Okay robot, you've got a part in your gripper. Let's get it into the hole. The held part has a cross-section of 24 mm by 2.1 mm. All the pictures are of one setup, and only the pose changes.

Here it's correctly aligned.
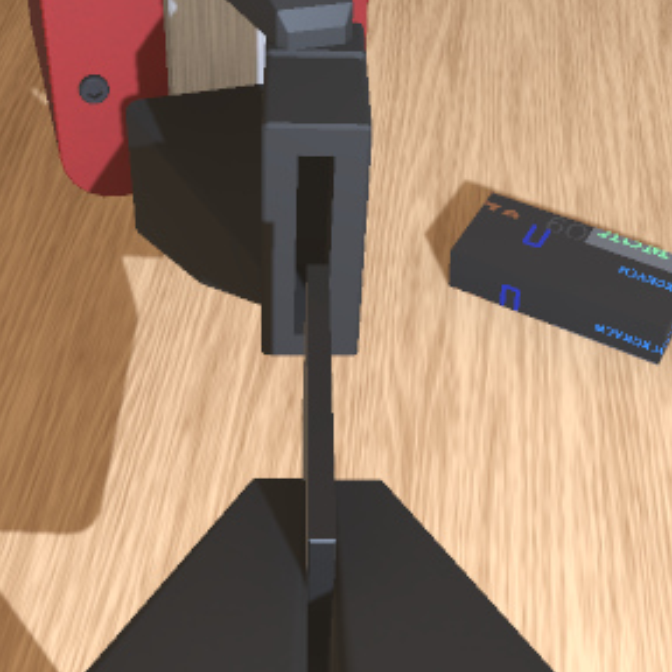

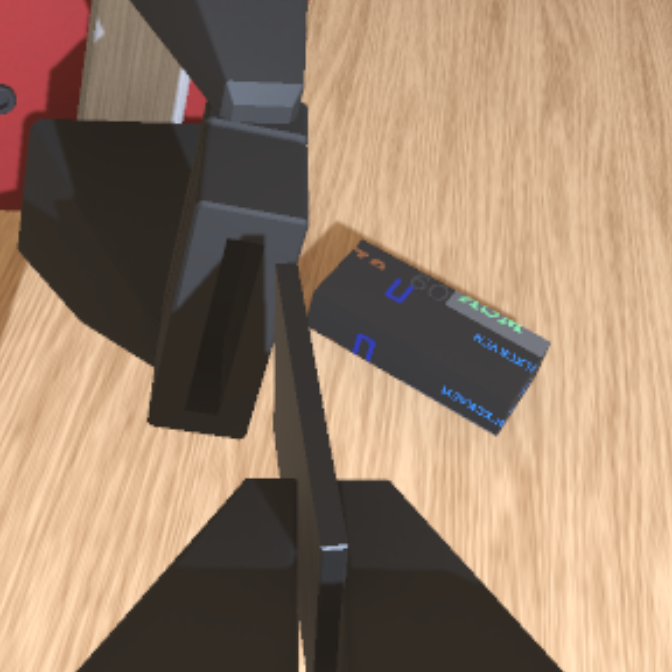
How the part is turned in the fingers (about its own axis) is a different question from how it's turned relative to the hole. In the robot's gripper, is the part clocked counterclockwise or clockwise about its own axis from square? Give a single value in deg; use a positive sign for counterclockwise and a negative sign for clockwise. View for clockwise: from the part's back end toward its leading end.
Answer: 0

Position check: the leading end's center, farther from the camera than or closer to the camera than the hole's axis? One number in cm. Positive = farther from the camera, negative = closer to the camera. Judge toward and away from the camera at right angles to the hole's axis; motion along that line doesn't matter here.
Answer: -0.5

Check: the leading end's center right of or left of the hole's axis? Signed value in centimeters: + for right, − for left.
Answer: 0.7

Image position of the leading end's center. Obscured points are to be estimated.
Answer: (284, 350)

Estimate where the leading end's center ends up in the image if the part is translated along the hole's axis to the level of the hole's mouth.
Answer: (285, 300)

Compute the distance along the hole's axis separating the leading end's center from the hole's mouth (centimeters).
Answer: 0.8

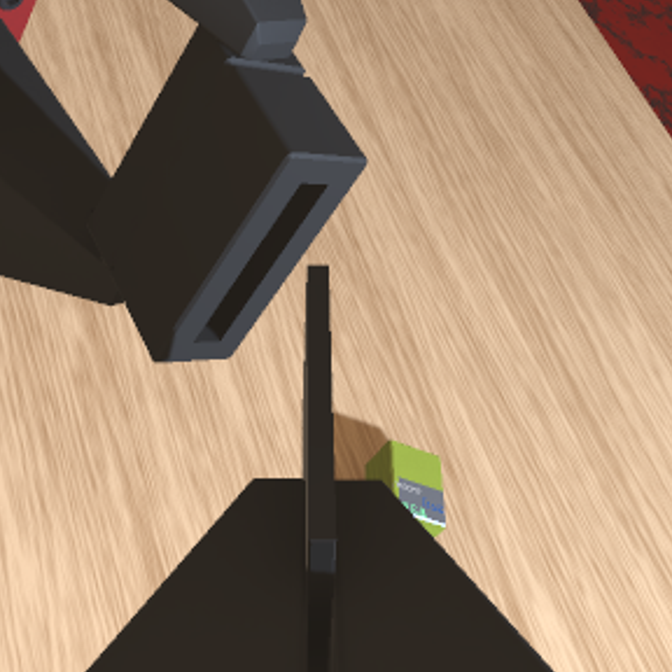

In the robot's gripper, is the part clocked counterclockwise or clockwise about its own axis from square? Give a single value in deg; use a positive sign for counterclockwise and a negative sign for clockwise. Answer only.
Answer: 0

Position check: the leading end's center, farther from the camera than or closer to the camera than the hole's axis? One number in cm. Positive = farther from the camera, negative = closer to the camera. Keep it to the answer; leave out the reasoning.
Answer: -0.5

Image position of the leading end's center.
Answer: (314, 353)

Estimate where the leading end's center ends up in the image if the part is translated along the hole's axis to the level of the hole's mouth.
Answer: (250, 243)

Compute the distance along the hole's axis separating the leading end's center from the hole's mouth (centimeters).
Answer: 1.5

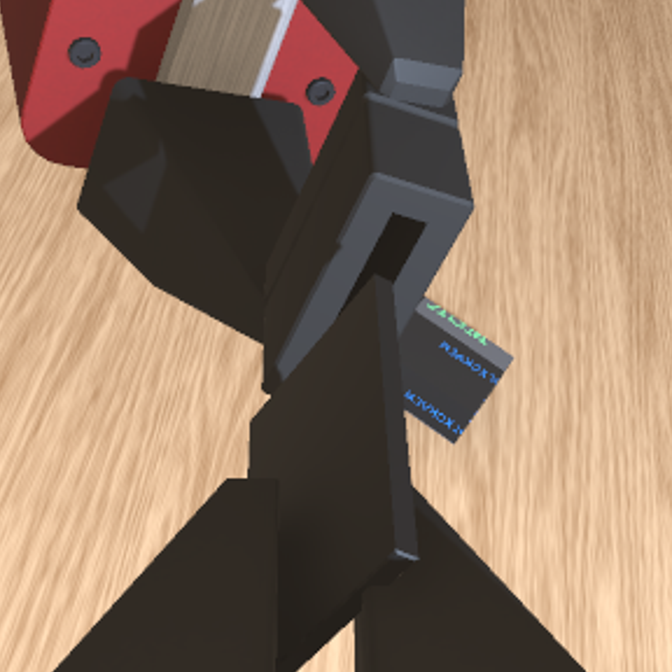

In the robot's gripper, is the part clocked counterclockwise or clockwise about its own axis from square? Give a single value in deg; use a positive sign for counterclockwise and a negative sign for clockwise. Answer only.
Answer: -30

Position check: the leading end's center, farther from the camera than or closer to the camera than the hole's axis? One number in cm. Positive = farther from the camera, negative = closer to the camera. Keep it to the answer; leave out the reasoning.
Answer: -0.2

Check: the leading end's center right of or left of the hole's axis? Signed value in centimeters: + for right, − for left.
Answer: -0.5

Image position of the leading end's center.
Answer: (317, 353)

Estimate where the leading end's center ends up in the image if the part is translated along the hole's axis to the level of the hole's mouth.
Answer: (316, 293)

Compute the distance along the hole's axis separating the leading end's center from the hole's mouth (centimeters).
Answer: 0.9

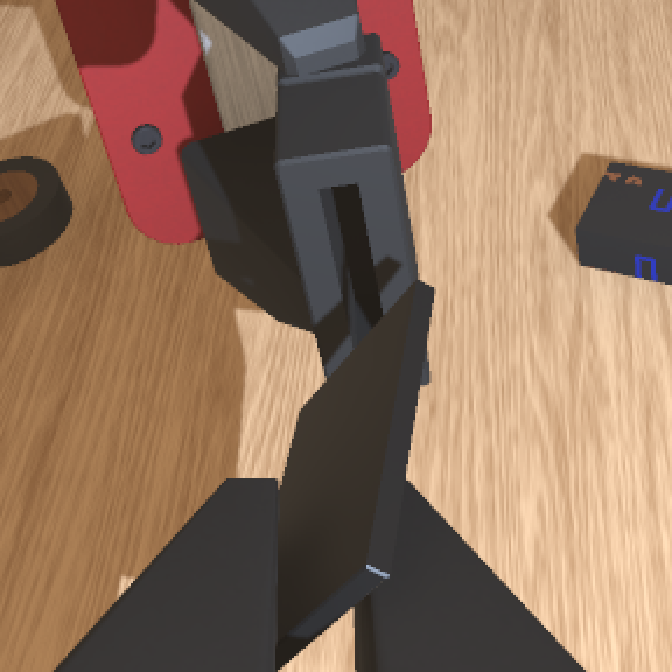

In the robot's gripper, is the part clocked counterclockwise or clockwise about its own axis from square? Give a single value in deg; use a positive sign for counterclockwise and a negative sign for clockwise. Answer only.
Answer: -27

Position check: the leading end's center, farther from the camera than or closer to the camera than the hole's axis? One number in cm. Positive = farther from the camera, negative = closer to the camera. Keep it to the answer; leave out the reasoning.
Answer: 0.2

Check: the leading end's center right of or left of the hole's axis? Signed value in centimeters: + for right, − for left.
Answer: 0.0

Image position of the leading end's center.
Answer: (363, 351)

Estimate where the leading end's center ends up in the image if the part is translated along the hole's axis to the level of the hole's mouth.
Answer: (360, 299)

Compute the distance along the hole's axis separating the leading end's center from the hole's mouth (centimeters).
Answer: 0.8

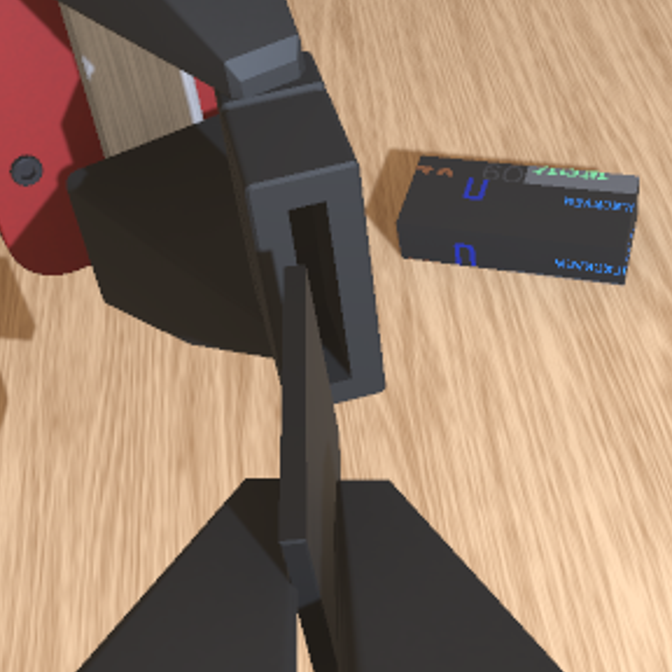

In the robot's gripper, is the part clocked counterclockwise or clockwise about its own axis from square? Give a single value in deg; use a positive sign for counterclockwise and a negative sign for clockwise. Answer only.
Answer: 10

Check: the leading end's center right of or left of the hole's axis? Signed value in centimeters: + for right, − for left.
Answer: -0.3

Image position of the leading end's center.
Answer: (313, 353)

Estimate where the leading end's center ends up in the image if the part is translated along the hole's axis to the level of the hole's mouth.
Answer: (298, 306)

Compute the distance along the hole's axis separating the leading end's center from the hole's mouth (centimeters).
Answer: 0.7

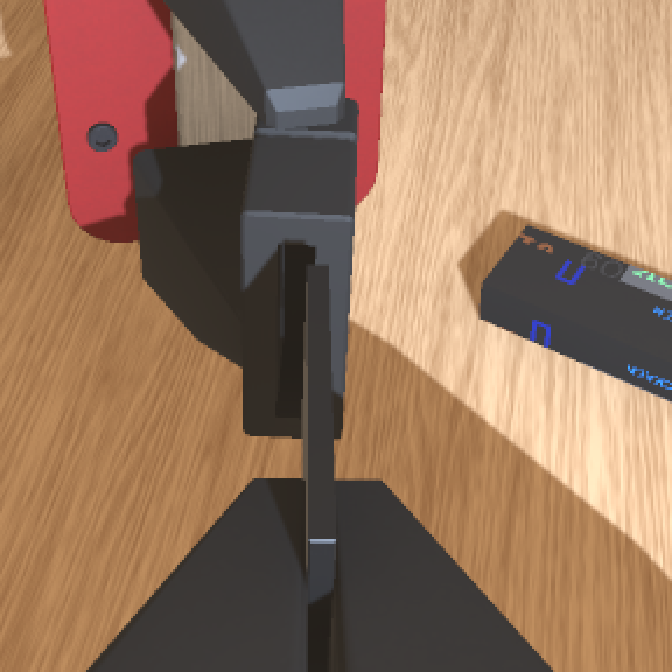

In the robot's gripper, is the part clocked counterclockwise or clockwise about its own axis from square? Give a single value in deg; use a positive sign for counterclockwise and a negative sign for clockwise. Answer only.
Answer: 0

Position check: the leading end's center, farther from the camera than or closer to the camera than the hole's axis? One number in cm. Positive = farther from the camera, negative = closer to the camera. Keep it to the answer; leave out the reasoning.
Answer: -0.5

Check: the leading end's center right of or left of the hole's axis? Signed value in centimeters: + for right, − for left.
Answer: 0.2

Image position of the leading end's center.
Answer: (314, 353)

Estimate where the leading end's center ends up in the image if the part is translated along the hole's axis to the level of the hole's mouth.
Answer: (317, 301)

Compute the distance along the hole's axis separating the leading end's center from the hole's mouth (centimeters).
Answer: 0.8

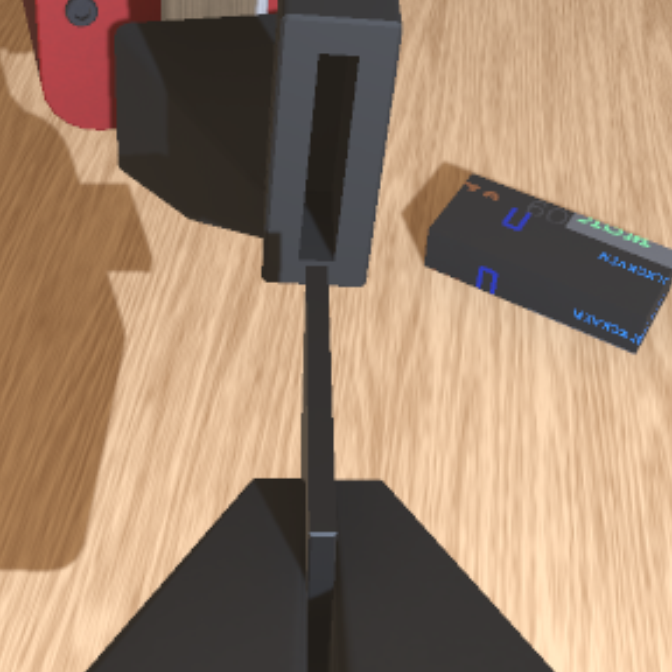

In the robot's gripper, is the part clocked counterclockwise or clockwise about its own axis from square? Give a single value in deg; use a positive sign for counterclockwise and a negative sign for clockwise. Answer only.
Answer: 0

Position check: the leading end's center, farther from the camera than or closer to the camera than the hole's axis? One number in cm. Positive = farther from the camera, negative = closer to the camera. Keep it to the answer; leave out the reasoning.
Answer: 1.5

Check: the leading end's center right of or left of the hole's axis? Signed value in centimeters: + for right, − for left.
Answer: -0.2

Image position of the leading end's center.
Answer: (313, 357)

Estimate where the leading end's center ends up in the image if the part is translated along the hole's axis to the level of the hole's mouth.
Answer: (312, 274)

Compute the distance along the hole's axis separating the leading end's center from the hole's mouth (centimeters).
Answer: 1.3
